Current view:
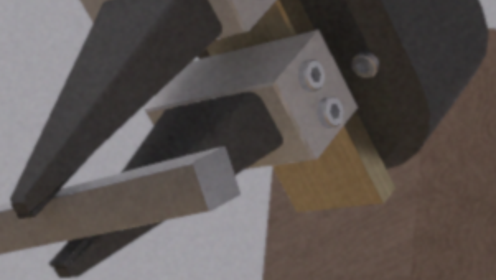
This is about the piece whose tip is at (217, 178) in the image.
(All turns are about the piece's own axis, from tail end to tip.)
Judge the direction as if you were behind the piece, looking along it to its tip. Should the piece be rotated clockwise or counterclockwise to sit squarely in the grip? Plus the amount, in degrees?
19° clockwise
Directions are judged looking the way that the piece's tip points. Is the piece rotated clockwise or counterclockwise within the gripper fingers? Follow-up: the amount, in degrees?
19° counterclockwise
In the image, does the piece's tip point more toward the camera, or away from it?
toward
